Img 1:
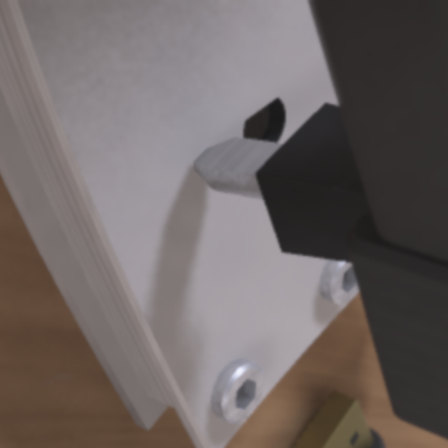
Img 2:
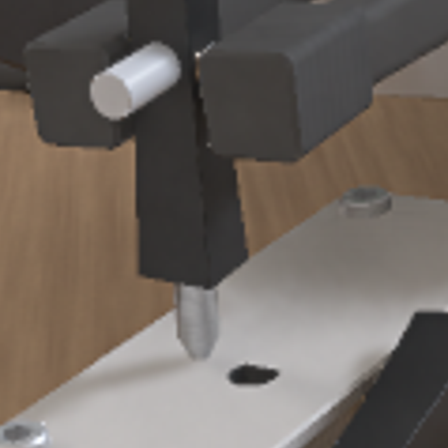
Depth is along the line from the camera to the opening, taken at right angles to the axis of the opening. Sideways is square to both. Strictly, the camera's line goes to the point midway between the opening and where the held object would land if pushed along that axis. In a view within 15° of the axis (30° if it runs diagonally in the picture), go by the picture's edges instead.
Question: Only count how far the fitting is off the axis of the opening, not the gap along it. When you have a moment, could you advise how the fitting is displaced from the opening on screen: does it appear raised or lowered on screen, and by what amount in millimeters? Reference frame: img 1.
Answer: Lowered, 3.9 mm
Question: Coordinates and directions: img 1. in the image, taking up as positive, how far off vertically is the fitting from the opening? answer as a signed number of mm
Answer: -3.9 mm
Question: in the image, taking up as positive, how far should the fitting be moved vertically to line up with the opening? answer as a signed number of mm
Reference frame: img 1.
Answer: +3.9 mm
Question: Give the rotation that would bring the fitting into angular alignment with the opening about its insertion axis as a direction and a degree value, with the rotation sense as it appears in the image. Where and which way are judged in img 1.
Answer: clockwise 5 deg
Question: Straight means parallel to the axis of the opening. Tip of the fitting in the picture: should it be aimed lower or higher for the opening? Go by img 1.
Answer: higher
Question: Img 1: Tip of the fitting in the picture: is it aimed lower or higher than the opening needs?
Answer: lower
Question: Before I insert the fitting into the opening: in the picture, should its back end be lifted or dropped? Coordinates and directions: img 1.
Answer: Dropped
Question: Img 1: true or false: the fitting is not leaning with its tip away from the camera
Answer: true
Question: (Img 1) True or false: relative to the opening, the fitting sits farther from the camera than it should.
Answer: False
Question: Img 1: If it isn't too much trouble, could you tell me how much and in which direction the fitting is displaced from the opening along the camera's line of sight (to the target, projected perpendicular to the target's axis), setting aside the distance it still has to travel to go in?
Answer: 6.5 mm toward the camera
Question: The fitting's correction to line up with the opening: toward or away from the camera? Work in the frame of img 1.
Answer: Away
